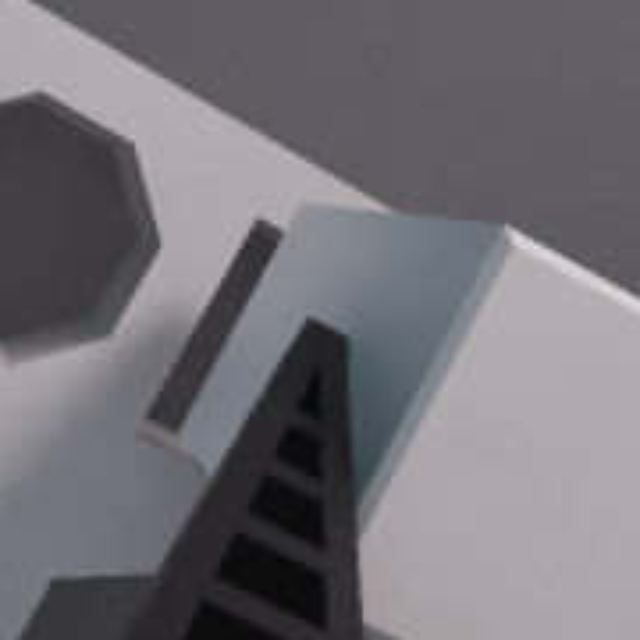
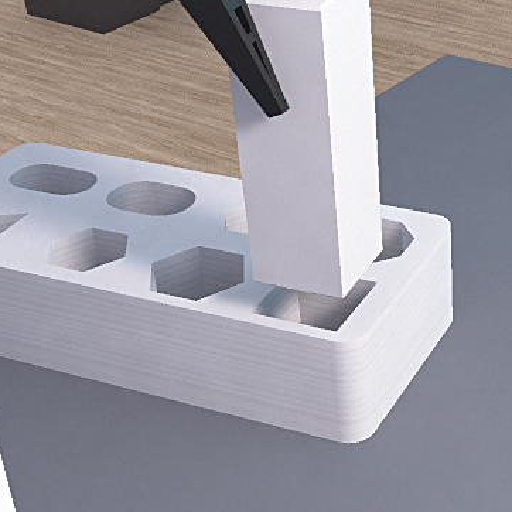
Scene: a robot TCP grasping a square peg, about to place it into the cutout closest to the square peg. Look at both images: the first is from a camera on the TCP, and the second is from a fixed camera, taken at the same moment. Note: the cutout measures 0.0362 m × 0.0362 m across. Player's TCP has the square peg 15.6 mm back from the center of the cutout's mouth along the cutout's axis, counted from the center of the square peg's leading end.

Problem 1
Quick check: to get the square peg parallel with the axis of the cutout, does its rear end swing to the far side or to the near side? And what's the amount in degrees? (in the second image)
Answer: 0°

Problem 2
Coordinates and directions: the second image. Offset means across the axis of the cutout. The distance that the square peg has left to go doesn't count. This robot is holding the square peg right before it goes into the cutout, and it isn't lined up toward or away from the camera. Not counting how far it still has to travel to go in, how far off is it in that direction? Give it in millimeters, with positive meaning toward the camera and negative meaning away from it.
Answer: +4 mm

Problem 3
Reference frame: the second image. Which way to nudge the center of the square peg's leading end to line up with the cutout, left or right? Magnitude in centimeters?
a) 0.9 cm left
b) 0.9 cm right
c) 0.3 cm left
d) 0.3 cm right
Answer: c

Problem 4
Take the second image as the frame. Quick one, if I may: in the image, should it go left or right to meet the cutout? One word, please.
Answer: left

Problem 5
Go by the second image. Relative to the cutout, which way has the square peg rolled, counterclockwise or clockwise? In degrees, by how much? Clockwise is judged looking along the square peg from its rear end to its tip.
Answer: 1° counterclockwise

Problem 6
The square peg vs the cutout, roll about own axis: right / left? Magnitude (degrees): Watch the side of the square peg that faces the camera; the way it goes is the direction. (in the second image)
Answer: 1° right
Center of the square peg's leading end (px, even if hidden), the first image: (351, 375)
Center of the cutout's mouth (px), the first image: (303, 383)
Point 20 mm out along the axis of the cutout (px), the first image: (327, 399)
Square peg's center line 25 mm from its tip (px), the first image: (387, 396)
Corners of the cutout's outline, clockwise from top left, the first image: (257, 216), (465, 334), (348, 549), (135, 434)
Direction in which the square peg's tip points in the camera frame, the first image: [-0.21, -0.01, 0.98]
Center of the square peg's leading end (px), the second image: (319, 267)
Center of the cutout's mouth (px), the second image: (314, 297)
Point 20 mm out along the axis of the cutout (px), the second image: (310, 252)
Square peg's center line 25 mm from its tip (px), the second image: (314, 209)
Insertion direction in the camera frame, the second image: [0.02, 0.84, 0.54]
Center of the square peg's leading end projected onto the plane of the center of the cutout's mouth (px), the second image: (322, 302)
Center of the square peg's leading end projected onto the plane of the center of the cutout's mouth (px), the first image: (331, 364)
